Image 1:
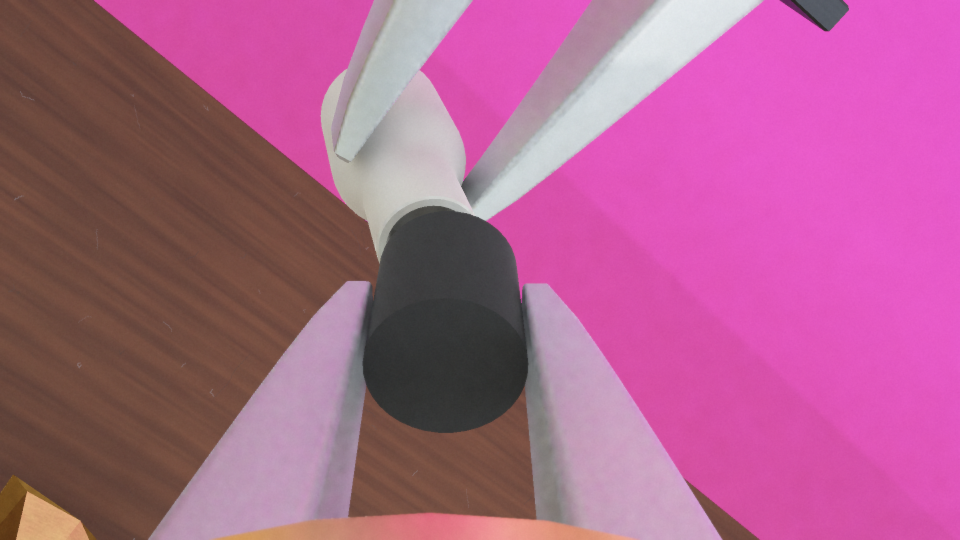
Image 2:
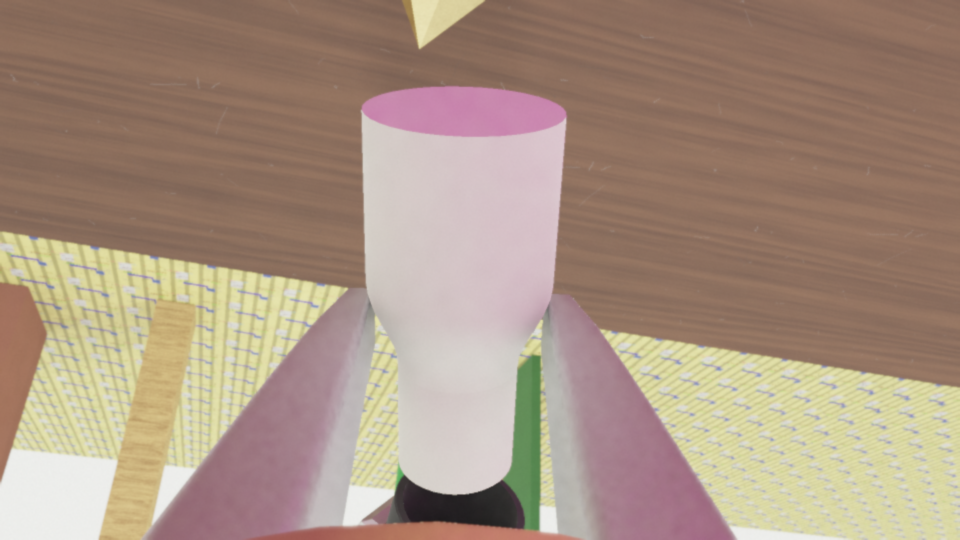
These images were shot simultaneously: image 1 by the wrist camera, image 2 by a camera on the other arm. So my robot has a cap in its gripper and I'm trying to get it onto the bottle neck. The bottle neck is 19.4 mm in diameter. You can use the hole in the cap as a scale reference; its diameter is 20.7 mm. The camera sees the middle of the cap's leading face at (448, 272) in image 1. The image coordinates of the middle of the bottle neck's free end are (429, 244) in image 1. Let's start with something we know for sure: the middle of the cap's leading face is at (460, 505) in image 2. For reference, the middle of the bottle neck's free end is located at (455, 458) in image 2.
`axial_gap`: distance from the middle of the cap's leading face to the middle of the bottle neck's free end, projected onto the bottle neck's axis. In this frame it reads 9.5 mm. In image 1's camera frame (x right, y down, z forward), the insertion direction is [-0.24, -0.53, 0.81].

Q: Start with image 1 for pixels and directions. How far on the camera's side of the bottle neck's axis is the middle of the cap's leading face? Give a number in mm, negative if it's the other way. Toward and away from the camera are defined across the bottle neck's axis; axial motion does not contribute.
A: -1
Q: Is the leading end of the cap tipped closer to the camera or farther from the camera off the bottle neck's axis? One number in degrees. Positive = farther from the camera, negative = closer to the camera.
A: 7.2
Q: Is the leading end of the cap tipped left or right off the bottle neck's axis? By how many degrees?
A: Right, 11.1°
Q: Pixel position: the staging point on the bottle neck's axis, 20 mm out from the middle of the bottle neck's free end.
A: (453, 307)
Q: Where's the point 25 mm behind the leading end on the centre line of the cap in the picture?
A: (445, 357)
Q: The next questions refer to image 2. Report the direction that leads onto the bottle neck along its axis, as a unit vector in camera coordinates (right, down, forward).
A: [0.03, -0.91, -0.41]
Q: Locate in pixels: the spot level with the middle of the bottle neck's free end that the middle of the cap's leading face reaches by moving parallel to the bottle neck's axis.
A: (462, 461)
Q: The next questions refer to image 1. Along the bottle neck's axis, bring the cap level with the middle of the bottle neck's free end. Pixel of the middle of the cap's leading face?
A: (437, 244)
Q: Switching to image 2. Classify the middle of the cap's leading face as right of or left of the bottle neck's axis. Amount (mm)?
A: Right, 1 mm
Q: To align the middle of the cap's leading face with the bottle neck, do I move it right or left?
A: Left
